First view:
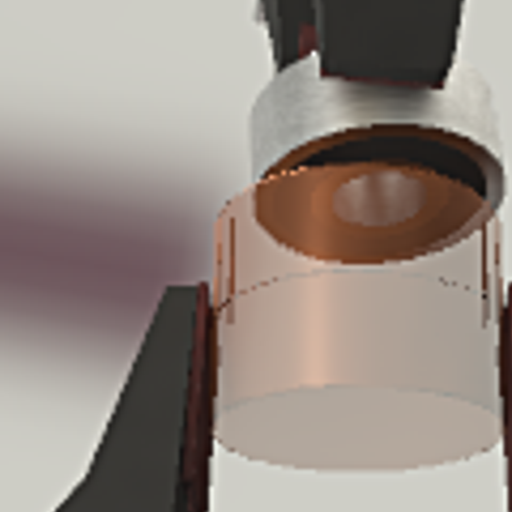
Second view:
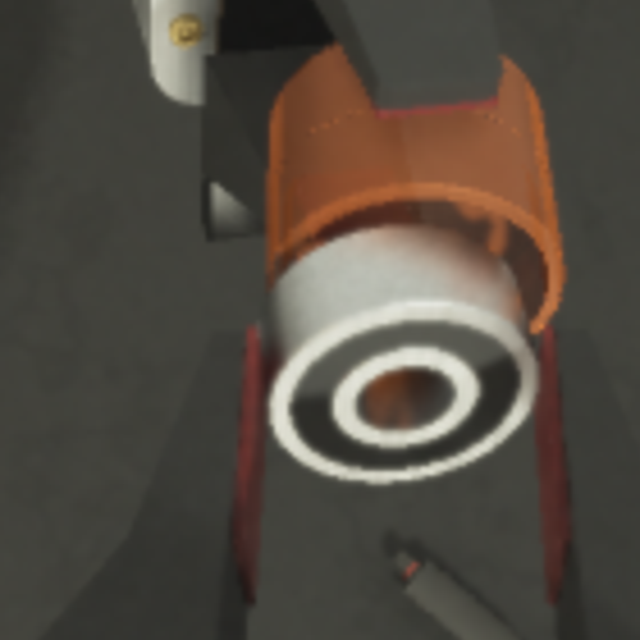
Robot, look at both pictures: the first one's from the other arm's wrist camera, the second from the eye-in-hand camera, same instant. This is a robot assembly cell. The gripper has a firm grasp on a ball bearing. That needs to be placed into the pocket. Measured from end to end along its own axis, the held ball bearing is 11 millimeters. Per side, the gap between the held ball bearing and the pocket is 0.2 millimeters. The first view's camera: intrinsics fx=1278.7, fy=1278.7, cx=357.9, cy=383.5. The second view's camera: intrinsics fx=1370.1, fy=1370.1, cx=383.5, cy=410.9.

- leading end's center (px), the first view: [379, 200]
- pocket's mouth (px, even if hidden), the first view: [358, 230]
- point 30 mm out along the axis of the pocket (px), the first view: [358, 4]
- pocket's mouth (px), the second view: [415, 292]
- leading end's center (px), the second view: [389, 323]
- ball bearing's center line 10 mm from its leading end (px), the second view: [404, 394]
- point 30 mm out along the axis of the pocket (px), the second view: [431, 535]
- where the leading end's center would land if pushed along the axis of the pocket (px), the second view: [389, 305]
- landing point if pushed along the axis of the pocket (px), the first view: [379, 220]
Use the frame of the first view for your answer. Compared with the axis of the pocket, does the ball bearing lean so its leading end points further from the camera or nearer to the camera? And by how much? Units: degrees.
6 deg nearer
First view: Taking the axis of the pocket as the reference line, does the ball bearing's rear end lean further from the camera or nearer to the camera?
further
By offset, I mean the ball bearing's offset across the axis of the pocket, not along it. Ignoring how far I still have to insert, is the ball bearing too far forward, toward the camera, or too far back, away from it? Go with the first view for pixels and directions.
It's too far forward.
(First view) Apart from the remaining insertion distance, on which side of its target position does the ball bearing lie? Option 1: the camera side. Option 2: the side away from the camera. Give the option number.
1
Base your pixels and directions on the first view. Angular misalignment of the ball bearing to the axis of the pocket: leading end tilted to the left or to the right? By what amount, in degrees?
4 deg right
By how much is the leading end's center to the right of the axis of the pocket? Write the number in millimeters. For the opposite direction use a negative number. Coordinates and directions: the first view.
2.4
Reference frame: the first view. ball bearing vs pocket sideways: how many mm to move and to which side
2.4 mm, left
